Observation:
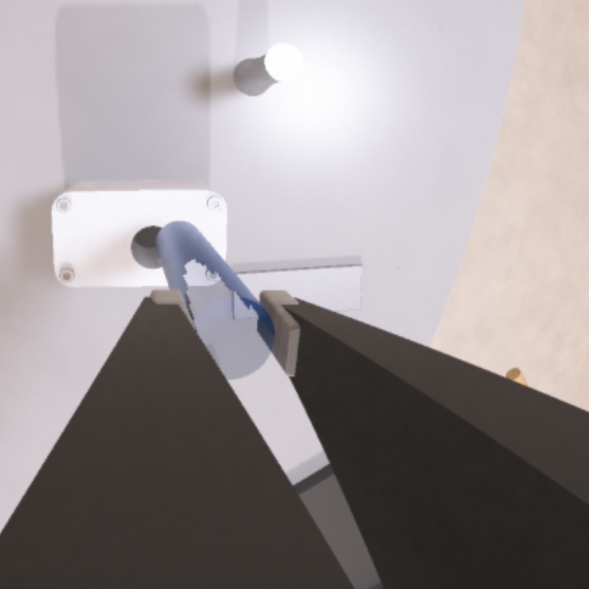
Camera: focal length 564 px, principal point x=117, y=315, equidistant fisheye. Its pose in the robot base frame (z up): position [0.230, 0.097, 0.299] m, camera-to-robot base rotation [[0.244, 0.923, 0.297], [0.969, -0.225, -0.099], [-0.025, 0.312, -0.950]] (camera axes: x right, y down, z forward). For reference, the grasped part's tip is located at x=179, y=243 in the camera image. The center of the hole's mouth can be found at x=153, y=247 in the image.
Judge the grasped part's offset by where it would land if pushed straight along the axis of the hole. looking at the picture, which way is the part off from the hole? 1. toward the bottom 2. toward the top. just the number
2
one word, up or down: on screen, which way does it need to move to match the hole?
down
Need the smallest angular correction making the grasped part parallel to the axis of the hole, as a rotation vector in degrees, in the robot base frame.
[1, 0, 0]
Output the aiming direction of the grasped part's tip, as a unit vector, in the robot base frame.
[-0.01, -0.02, -1.00]
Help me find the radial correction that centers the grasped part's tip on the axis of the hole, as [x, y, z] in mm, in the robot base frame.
[4.1, -10.5, 0.0]
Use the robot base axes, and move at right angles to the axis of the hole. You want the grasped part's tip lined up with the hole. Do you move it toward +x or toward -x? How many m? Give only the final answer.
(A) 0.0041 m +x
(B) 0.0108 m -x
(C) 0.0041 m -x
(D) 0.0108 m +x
A
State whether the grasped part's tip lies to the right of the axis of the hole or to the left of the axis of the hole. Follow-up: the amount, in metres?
0.0091 m right
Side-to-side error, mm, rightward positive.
9.1 mm
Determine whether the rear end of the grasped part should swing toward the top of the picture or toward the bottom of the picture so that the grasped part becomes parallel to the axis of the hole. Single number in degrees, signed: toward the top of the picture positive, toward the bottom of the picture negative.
-0.1
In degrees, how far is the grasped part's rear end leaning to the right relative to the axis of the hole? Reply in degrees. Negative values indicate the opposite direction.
1.4
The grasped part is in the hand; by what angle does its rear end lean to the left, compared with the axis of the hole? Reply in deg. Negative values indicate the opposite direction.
-1.4
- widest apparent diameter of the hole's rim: 44 px
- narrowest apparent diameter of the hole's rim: 43 px
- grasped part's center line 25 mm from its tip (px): x=186, y=257
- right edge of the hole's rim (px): x=175, y=247
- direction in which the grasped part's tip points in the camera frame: [0.00, -0.31, 0.95]
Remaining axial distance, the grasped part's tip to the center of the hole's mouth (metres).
Hard to tell from nearly end-on: probably 0.0050 to 0.0300 m. A look from the side would settle it.
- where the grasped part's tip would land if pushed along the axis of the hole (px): x=174, y=232
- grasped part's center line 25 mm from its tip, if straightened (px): x=185, y=257
